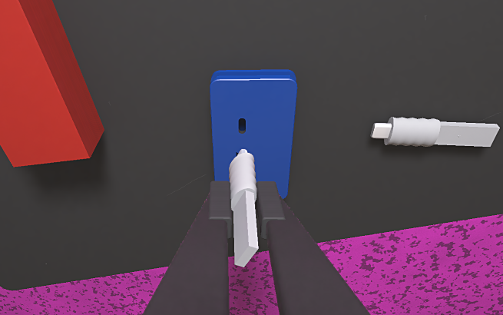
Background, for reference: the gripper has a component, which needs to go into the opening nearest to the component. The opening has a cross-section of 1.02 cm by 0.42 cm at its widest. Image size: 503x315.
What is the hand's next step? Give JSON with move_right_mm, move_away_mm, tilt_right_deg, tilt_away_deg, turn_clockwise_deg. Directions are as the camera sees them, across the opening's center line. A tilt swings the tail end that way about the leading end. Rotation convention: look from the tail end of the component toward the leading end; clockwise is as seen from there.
{"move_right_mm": 0.0, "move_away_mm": 0.0, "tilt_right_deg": -3, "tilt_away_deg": -2, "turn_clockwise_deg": -26}

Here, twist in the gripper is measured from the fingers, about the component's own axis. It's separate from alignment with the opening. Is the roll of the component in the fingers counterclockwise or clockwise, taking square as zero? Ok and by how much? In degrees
24° clockwise

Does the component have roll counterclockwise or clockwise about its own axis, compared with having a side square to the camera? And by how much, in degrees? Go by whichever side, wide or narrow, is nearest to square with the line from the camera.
29° clockwise
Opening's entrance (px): [242, 126]
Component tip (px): [240, 155]
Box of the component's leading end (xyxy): [235, 148, 246, 161]
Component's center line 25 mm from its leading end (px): [242, 186]
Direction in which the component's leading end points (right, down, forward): [0.02, -0.66, 0.75]
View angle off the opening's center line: 31°
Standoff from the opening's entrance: 29 mm
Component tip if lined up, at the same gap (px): [240, 155]
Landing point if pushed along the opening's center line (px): [242, 126]
